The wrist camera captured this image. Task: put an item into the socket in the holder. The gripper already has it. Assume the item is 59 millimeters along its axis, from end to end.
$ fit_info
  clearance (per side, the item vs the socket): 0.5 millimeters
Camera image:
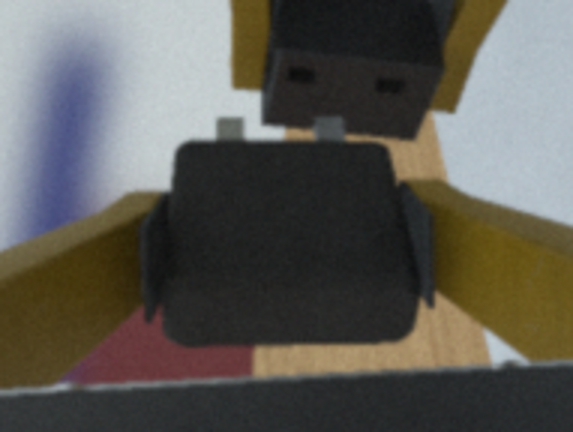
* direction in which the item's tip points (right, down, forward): [-0.07, -0.62, 0.78]
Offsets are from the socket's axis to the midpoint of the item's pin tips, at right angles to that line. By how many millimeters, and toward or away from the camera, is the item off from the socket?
4.0 mm toward the camera.
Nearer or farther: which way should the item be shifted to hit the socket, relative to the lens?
Farther
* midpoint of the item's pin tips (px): (279, 123)
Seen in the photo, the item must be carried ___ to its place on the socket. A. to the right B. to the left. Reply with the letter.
A
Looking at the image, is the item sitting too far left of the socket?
Yes
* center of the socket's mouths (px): (346, 80)
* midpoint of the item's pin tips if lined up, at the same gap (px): (351, 130)
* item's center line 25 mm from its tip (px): (284, 193)
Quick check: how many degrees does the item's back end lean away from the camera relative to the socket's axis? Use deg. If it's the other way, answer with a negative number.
-11
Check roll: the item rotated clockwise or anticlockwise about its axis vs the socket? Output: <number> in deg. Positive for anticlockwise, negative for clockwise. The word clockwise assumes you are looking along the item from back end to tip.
7
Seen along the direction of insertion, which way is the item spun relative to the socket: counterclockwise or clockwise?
It's spun counterclockwise.
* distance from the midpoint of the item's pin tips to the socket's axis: 16.8 mm
